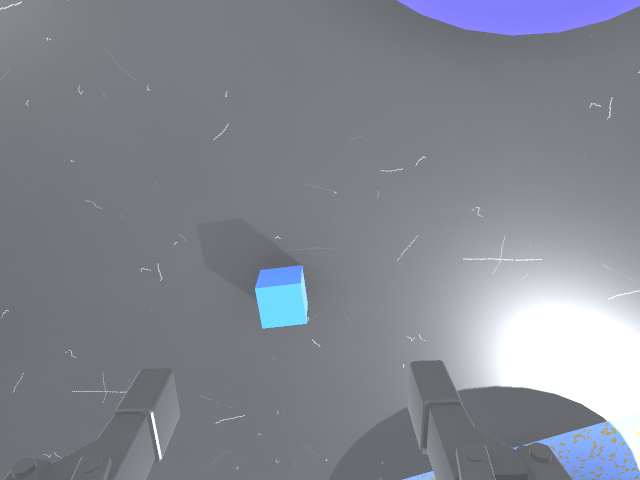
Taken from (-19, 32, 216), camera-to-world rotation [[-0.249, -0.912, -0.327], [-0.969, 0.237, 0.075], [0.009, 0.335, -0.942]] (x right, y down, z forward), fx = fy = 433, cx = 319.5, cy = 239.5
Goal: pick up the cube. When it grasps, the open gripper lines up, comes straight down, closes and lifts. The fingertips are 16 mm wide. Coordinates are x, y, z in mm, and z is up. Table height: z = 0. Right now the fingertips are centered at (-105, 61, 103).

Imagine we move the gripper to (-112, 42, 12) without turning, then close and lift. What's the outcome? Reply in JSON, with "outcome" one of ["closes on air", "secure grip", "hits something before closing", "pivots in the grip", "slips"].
{"outcome": "hits something before closing"}

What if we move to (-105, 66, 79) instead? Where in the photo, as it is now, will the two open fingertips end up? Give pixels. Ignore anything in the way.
(186, 350) and (383, 344)

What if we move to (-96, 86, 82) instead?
(123, 347) and (325, 342)

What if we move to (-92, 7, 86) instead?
(332, 294) and (552, 287)

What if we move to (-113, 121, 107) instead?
(11, 458) and (235, 451)

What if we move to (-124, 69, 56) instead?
(210, 359) and (378, 354)

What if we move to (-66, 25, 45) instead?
(270, 203) and (449, 197)
